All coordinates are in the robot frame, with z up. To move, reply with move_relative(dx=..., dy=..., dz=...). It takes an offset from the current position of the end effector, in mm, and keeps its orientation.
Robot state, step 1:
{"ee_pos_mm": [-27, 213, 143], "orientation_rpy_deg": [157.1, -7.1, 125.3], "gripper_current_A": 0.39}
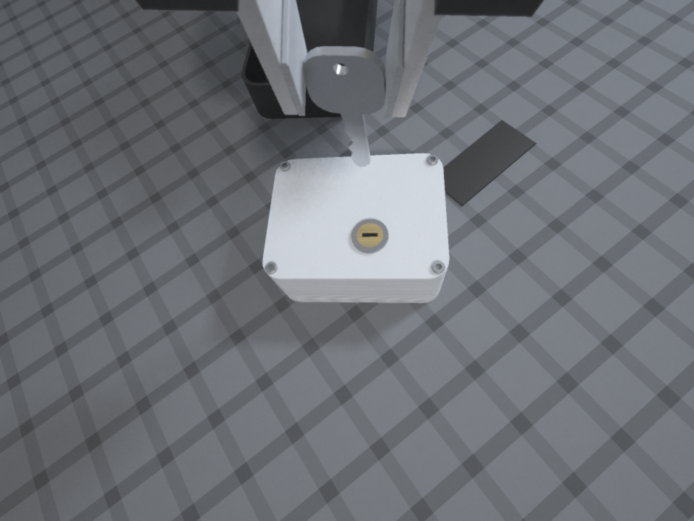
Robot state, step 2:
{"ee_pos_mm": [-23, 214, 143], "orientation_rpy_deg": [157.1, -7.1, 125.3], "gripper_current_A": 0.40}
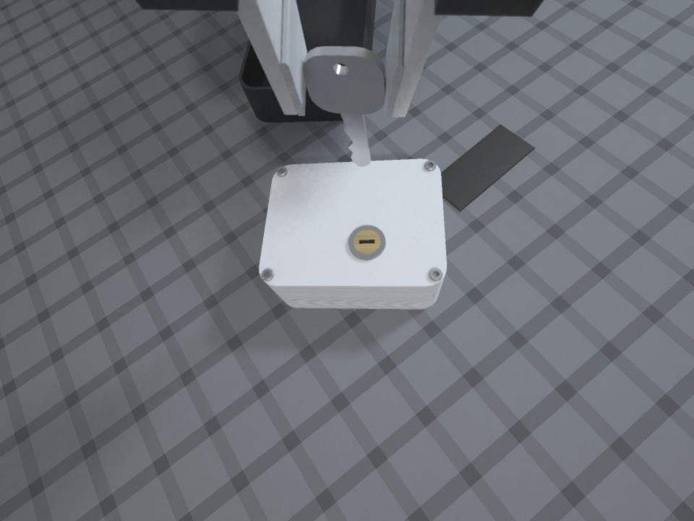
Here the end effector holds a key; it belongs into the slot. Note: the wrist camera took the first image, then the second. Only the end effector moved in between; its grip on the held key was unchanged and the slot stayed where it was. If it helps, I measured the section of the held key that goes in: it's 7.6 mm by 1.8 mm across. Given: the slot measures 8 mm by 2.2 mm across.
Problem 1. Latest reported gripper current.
0.40 A
